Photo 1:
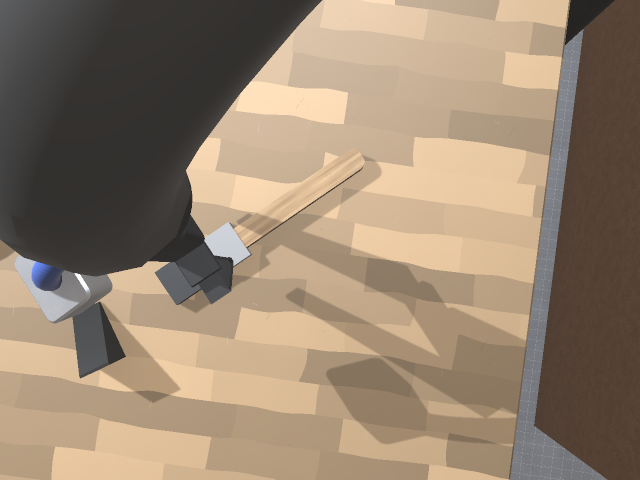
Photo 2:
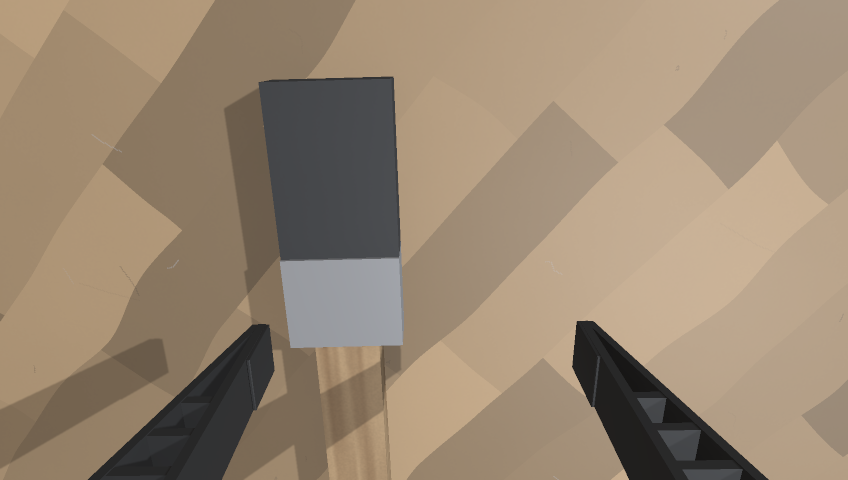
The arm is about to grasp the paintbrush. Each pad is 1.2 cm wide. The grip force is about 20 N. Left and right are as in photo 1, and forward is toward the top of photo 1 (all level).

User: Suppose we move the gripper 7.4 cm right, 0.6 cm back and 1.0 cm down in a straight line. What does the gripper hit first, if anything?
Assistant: Nothing
